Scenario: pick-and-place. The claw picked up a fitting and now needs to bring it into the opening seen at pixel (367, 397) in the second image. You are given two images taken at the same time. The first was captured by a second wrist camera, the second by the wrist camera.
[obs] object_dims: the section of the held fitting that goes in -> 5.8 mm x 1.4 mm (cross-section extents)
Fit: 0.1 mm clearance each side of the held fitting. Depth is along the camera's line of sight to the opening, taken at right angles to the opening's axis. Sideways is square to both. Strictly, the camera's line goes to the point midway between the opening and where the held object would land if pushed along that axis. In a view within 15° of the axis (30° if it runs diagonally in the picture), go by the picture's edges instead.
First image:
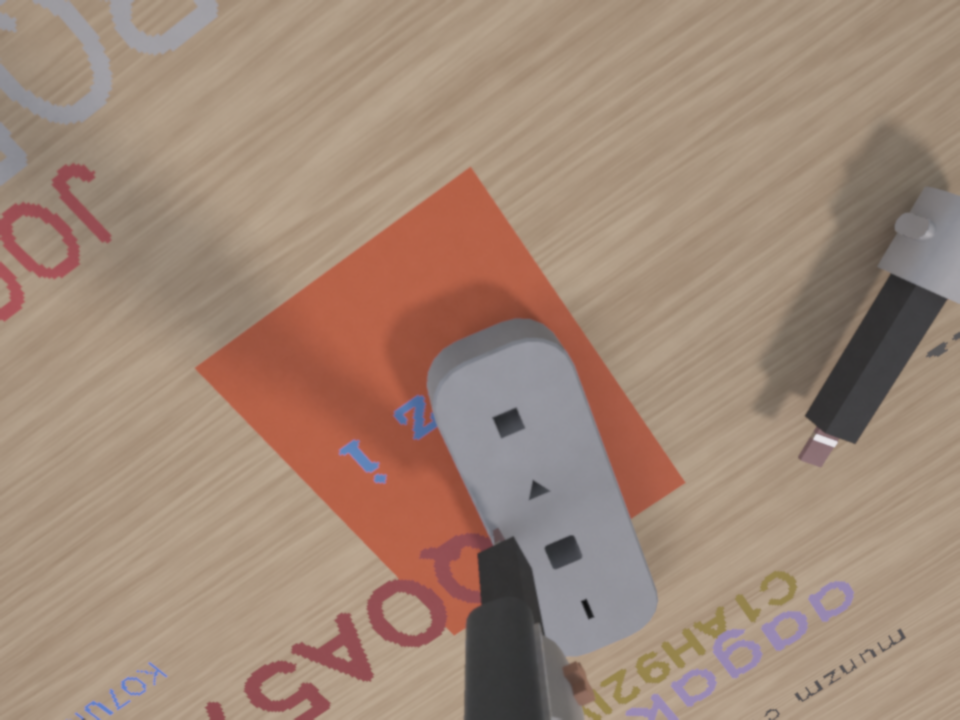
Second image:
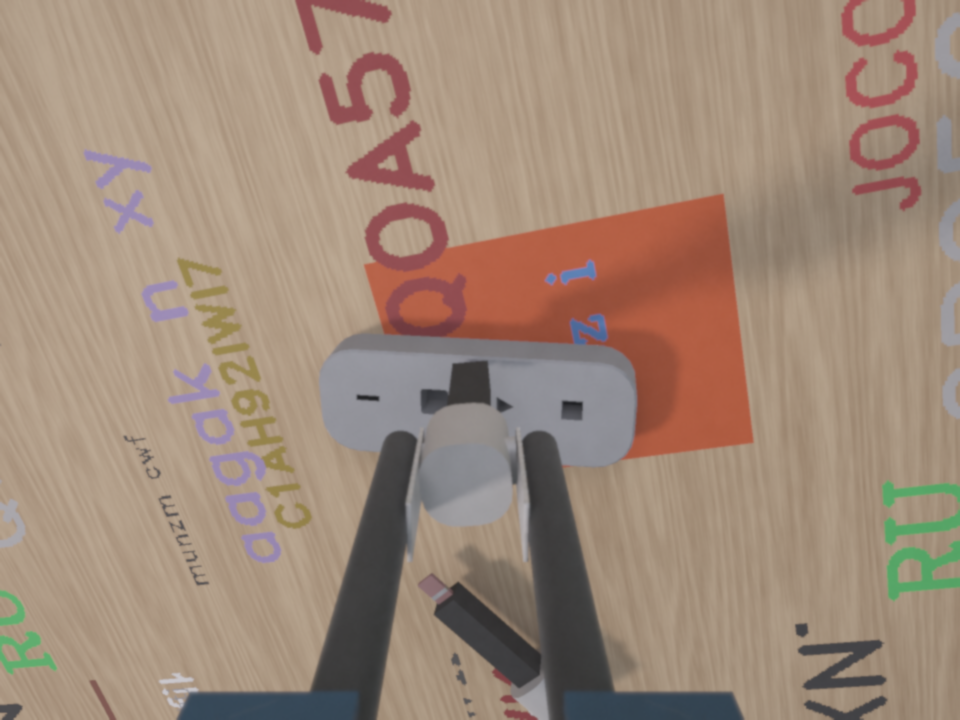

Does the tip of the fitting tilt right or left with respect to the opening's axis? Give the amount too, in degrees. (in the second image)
Left, 5°

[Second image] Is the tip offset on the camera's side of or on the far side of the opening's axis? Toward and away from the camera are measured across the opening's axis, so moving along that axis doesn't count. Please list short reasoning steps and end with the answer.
The second image: tip at [472, 365], opening at [367, 397]
The first image: tip at [501, 539], opening at [587, 609]
Let g be the gap along the axis, d the offset away from the second image's camera, and s the offset to the right in the second image
s ≈ 19.9 mm
In the second image it looks -20.0 mm out along the axis: 0.51 g + 0.85 d - 0.08 s = -20.0
In the first image it looks -11.0 mm across the axis (right is positive): 0.9 d + 0.44 s = -11.0
Solving: g = 0.5 mm, d = -22.0 mm
Answer: Camera's side

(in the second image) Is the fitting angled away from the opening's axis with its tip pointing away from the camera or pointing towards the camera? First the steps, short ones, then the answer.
Tip at [472, 365]
50 mm back along its center line: [467, 456]
If it were straight, that would be at [432, 472]
The difference has a component of 27.4 px towards the camera
At about 4.53 px/mm, that's 27.4 / 4.53 = 6.0 mm
Its tail end leans asin(6.0 / 50) = 7° that way, so its tip points away from the camera
Answer: Away

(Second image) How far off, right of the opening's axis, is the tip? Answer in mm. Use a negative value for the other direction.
19.9
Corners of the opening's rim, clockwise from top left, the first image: [580, 601], [586, 598], [594, 617], [588, 619]
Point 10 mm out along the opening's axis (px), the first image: [600, 640]
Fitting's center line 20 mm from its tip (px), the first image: [509, 593]
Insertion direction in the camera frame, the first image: [-0.16, -0.38, 0.91]
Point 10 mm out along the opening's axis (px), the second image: [356, 415]
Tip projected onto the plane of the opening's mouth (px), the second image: [472, 364]
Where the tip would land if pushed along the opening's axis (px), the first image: [501, 537]
